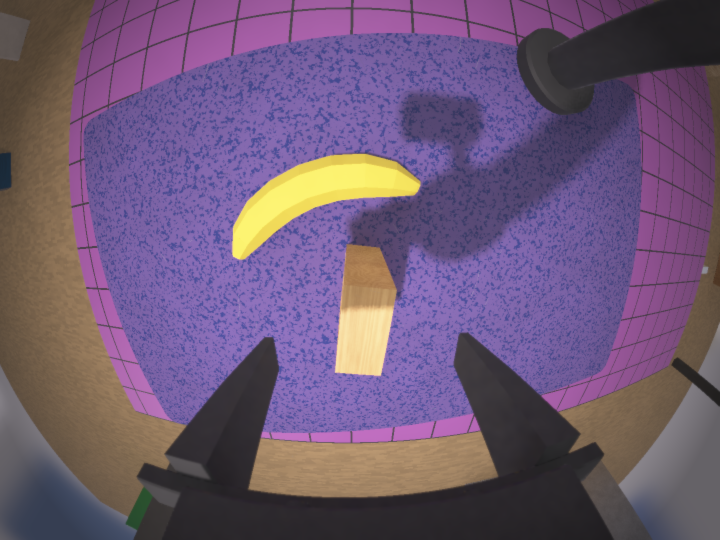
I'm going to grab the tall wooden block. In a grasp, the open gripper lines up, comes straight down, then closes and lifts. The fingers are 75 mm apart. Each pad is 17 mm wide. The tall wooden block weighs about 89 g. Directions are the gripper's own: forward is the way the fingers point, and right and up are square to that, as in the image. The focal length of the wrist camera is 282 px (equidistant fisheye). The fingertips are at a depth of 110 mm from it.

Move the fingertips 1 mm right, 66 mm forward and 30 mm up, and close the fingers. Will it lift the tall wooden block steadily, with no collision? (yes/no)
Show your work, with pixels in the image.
Open fingertips: (299, 245) and (425, 244)
Their height above the table: 68 mm
Way in: clear.
Between the pads: nothing. They close 7 mm to the side of it.
Answer: no
